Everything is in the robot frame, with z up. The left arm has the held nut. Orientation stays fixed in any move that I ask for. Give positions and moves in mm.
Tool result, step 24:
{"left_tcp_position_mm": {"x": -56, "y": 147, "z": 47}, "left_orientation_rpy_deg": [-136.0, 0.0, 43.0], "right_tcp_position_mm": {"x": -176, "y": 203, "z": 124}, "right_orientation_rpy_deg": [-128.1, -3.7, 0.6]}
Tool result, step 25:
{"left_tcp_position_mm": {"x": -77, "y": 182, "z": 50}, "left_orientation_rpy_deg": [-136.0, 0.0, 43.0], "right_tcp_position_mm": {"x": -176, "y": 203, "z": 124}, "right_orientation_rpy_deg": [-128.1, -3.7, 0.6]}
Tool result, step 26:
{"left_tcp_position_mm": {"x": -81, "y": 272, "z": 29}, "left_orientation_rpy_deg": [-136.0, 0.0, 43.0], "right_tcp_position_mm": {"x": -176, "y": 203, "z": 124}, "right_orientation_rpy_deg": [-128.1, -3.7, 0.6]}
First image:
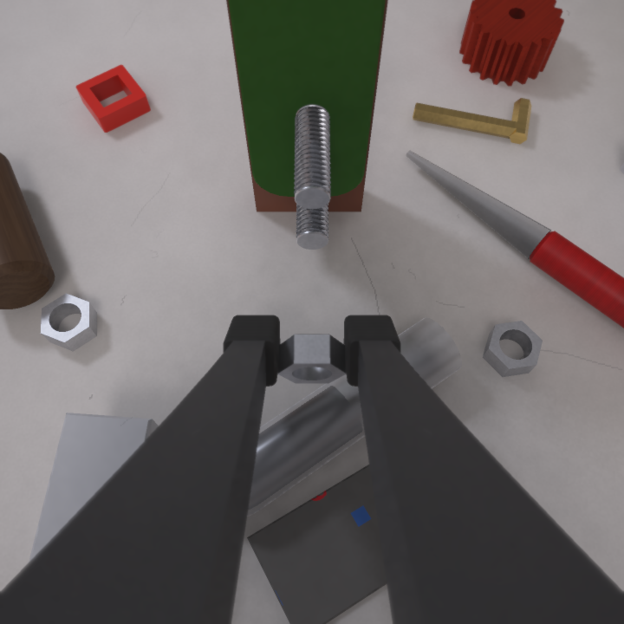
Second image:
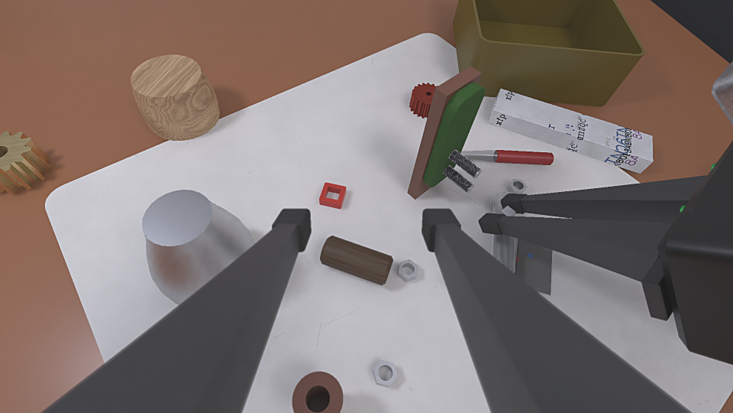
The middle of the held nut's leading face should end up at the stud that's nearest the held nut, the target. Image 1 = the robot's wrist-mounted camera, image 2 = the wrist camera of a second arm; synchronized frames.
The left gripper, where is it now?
{"x": -81, "y": 272, "z": 29}
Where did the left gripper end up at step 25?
{"x": -77, "y": 182, "z": 50}
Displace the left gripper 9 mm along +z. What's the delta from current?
{"x": 0, "y": 0, "z": 9}
